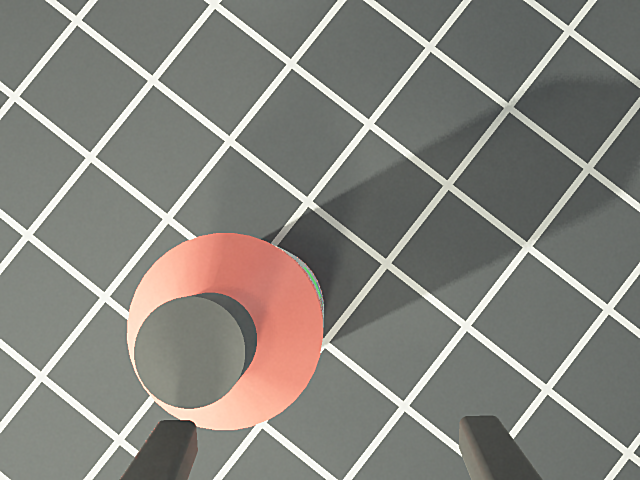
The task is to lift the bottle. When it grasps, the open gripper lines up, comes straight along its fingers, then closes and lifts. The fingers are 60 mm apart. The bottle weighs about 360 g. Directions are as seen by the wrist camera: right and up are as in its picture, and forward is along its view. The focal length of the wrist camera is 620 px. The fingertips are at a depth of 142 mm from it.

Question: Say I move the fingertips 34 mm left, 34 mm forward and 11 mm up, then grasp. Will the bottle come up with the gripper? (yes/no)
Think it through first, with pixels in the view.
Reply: Open fingertips: (101, 361) and (311, 358)
Their height above the table: 161 mm
Way in: clear.
The fingers overlap it by 23 mm from their tips.
Width at the pads: 27 mm
Once gripped, the pads press on it about 10° from head-on.
Weight: about 360 g
Center of mass: (245, 318)
The pads can hold that.
Answer: yes
